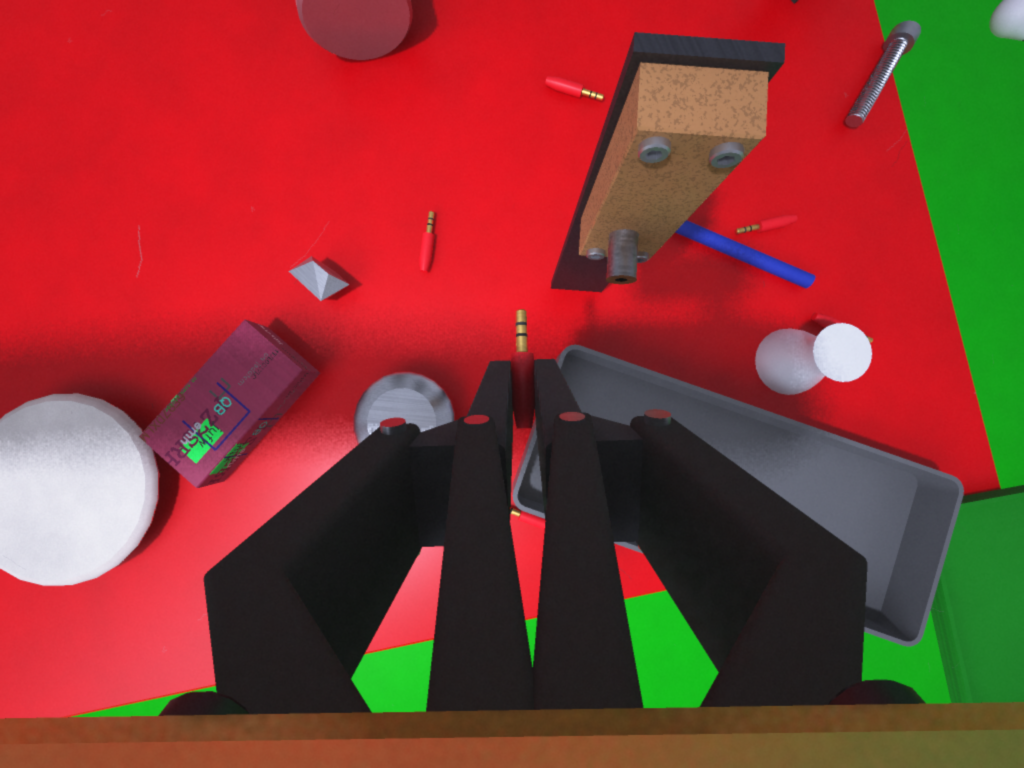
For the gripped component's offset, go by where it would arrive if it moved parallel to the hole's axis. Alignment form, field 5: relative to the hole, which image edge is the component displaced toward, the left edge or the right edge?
Left edge
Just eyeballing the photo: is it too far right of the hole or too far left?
It's too far left.
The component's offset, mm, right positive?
-31.1 mm
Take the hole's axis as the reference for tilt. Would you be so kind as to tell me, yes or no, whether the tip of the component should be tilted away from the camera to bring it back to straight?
No
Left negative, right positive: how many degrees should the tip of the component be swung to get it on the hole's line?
6°
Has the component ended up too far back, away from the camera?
No
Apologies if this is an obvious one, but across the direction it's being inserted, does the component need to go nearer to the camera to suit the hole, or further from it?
further
